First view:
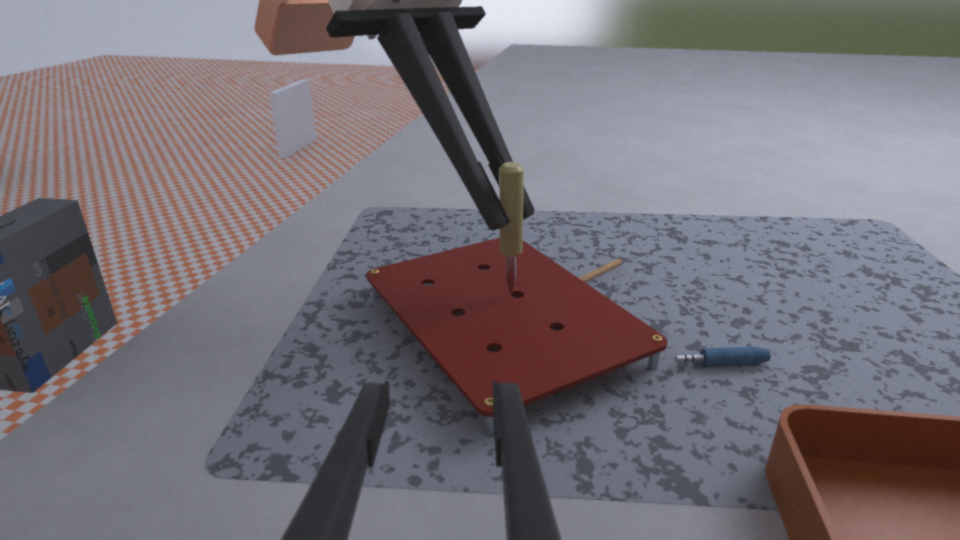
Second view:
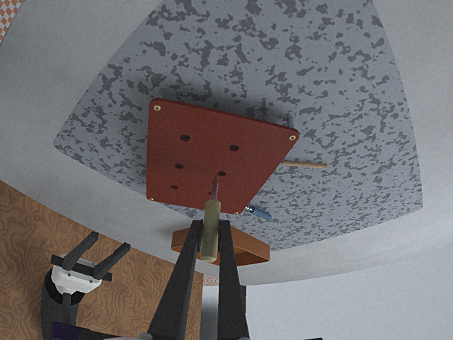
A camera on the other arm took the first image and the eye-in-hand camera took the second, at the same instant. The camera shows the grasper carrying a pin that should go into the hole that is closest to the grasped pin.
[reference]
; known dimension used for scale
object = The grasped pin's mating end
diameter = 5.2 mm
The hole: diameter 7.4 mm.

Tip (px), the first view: (510, 292)
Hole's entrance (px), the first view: (517, 294)
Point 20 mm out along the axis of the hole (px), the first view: (518, 261)
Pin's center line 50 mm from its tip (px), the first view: (511, 206)
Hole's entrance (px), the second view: (221, 173)
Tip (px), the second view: (215, 175)
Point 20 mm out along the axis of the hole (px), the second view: (220, 194)
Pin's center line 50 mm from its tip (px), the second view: (210, 232)
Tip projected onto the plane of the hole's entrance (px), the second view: (216, 173)
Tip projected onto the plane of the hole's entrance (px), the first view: (510, 297)
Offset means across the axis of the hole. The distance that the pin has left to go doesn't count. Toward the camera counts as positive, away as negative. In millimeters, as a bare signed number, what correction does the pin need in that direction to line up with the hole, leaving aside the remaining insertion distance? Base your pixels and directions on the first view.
-3
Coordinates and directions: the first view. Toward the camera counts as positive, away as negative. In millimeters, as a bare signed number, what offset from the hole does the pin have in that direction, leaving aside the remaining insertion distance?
3
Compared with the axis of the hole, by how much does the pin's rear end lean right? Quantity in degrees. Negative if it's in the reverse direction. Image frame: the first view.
-1
